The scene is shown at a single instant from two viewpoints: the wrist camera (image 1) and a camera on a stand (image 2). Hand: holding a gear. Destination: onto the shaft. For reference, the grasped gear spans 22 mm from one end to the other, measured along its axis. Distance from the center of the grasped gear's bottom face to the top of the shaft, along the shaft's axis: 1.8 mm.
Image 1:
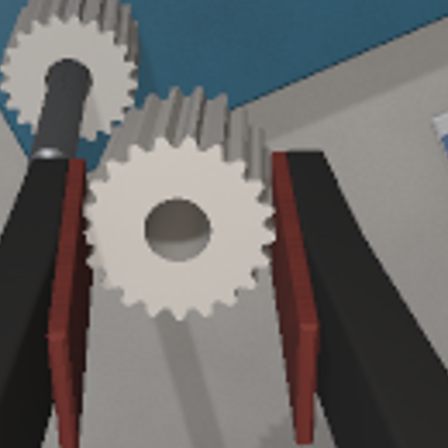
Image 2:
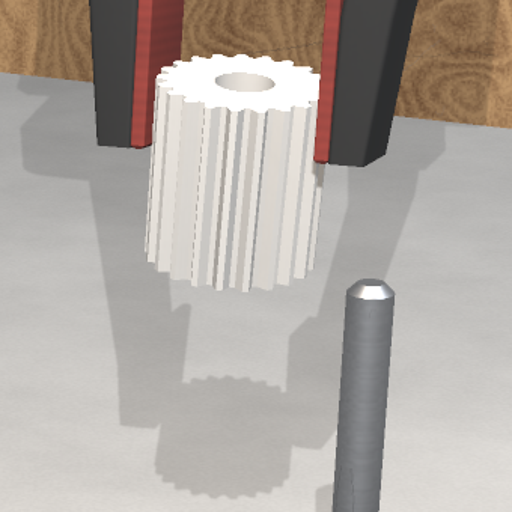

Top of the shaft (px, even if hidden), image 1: (49,174)
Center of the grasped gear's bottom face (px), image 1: (188,168)
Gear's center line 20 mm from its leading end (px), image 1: (178,222)
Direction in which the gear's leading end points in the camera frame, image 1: [0.01, -0.33, 0.94]
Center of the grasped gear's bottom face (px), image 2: (229,257)
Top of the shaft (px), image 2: (371,282)
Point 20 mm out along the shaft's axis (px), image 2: (382,119)
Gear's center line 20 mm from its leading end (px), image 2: (243,102)
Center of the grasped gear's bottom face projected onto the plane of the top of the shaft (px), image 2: (228,270)
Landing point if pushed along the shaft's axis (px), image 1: (188,162)

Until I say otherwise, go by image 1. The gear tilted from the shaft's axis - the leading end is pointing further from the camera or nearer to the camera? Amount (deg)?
Further, 6.1 deg

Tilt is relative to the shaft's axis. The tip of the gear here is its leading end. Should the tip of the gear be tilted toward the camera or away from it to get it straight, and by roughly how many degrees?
Toward the camera, 6.1°

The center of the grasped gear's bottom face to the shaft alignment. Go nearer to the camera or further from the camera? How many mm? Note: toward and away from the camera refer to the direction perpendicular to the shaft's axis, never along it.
Further, 3.2 mm

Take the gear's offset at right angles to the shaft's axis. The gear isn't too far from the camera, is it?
No, it isn't.

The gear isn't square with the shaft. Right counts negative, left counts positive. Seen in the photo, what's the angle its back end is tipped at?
4.9°

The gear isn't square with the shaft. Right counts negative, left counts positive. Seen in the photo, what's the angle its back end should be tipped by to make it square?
-4.9°

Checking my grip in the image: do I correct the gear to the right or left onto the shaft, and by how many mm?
Left, 17.4 mm
